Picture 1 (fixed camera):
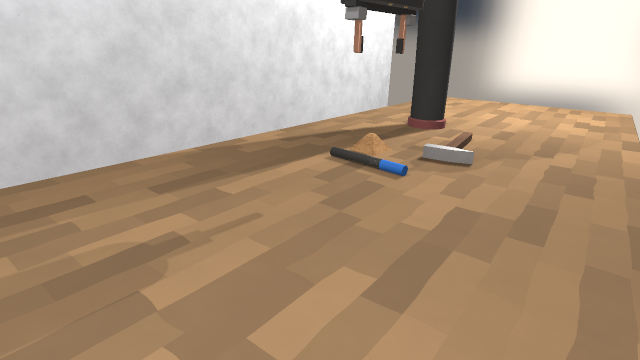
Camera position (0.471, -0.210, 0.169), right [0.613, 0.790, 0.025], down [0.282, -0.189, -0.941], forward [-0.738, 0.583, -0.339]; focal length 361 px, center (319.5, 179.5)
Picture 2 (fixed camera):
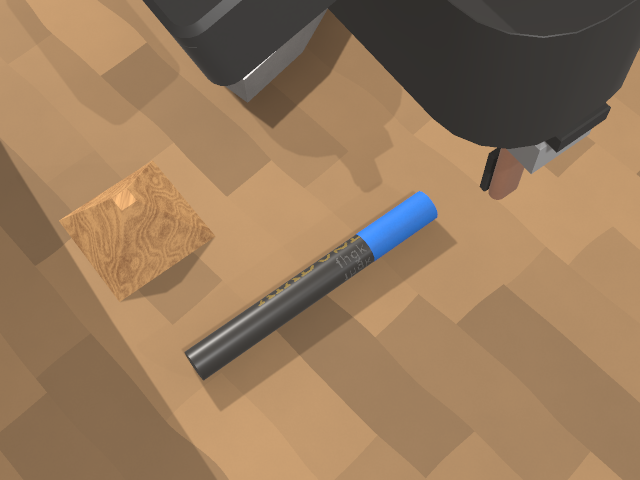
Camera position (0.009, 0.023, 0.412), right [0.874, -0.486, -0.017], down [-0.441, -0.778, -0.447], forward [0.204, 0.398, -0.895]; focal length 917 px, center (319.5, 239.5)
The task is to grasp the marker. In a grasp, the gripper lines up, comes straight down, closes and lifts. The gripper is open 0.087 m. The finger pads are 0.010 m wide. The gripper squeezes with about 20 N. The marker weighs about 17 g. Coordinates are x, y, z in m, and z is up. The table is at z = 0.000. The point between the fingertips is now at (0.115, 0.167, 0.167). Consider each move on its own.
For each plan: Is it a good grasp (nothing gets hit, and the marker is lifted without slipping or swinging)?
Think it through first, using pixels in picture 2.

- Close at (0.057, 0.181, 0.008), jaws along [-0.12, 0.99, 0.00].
Open fingertips: (211, 249) and (315, 387)
Their height above the table: 0.008 m
Way in: clear.
The fingers overlap it by 0.008 m from their tips.
Width at the pads: 0.015 m
Once gripped, the pads press on it about 5° from head-on.
Weight: about 17 g
Center of mass: (315, 281), 0.031 m horizontally from the middle of where it's gripped
The pads can hold that.
Answer: Yes.

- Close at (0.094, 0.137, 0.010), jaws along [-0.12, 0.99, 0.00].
Open fingertips: (321, 285) and (437, 429)
Their height above the table: 0.010 m
Way in: a finger hits the marker at (322, 270).
Answer: No.

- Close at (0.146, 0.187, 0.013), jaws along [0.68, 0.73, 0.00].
Open fingertips: (397, 298) and (431, 146)
Their height above the table: 0.013 m
Way in: clear.
The fingers overlap it by 0.003 m from their tips.
They meet a corner or a slope.
That's too steep for friction to hold.
Answer: No.

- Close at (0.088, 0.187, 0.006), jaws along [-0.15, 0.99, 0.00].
Open fingertips: (260, 215) and (369, 344)
Their height above the table: 0.006 m
Way in: clear.
The fingers overlap it by 0.010 m from their tips.
Width at the pads: 0.015 m
Once gripped, the pads press on it head-on.
Weight: about 17 g
Center of mass: (315, 281), 0.001 m horizontally from the middle of where it's gripped
The pads can hold that.
Answer: Yes.

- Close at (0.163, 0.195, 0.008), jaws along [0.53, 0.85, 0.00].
Open fingertips: (436, 276) and (434, 125)
Their height above the table: 0.008 m
Way in: clear.
The fingers overlap it by 0.009 m from their tips.
They only catch its edge, so the first finger pushes it aside.
Answer: No.
